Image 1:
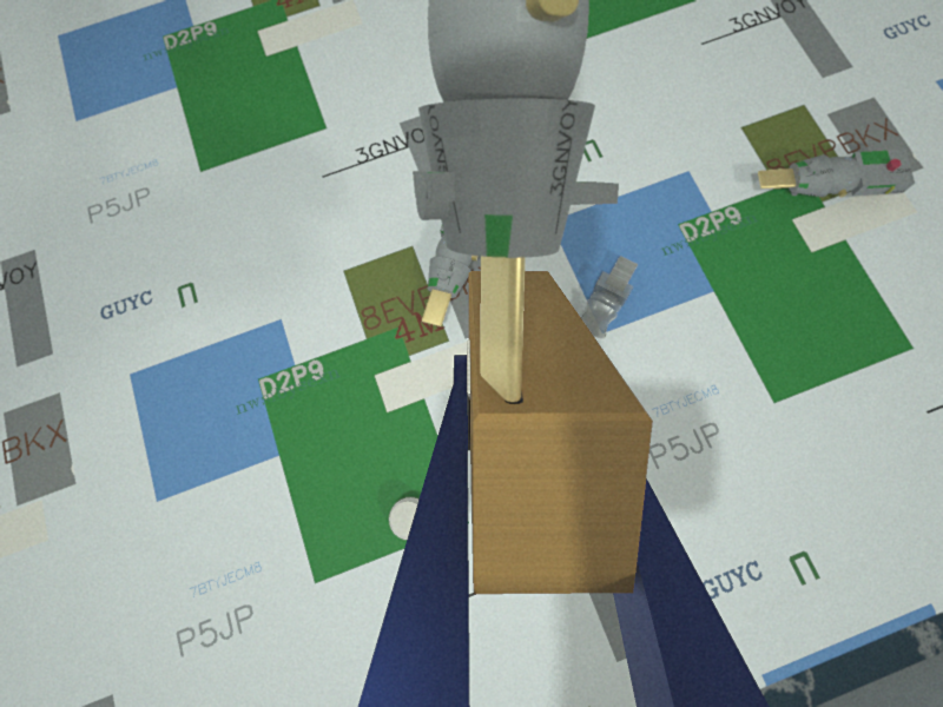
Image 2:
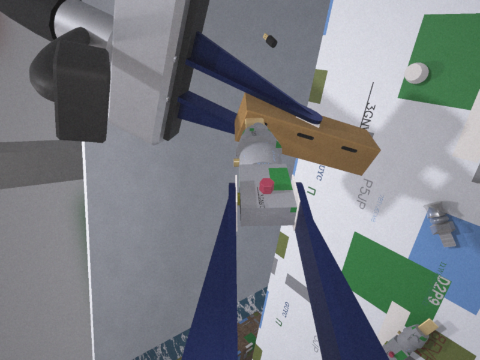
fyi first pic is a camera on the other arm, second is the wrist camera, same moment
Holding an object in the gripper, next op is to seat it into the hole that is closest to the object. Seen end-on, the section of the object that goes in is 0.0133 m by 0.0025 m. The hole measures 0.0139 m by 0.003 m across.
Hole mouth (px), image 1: (511, 387)
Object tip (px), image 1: (499, 386)
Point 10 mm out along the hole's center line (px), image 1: (512, 330)
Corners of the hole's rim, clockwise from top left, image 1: (499, 372), (516, 372), (524, 404), (504, 404)
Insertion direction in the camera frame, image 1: [0.00, 0.94, 0.33]
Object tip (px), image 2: (254, 119)
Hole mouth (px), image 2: (258, 122)
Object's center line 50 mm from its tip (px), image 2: (260, 161)
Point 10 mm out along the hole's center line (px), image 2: (259, 129)
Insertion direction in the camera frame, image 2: [-0.02, -0.63, 0.77]
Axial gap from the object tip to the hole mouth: 2 mm
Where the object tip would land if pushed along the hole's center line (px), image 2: (254, 118)
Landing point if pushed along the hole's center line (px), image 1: (499, 397)
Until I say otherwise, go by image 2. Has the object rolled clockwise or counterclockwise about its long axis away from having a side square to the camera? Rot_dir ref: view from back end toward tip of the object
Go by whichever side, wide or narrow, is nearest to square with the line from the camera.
Clockwise
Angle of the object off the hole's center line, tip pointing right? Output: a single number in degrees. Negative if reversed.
-1
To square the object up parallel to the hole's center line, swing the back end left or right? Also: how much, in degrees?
Left, 1 deg
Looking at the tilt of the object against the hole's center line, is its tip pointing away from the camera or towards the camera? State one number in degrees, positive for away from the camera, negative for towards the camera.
0
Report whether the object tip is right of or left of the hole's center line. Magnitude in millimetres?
Left, 3 mm
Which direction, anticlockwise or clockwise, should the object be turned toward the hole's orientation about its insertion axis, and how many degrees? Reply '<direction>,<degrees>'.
clockwise,18
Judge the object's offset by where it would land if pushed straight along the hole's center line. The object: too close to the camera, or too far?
Too close
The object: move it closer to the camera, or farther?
Farther
